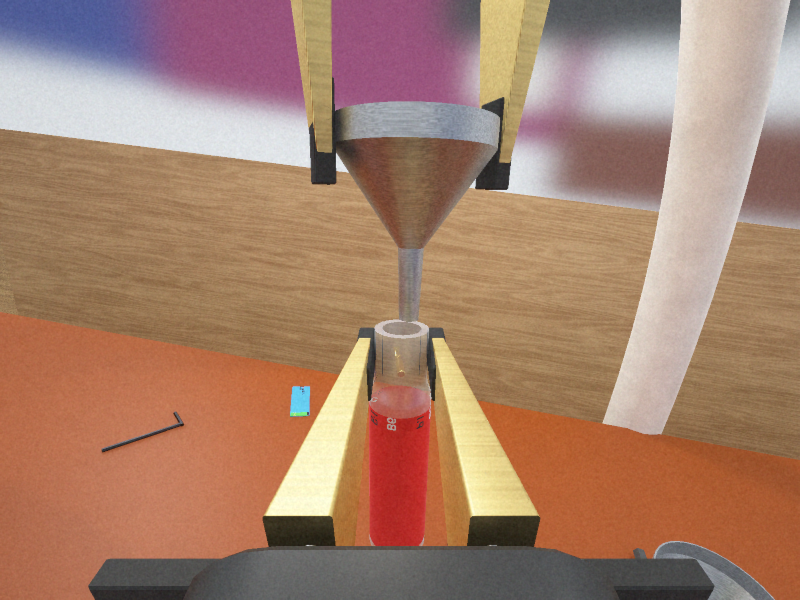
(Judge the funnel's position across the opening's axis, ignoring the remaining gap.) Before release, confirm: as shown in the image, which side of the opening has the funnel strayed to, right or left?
Right

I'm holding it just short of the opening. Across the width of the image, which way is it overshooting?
To the right.
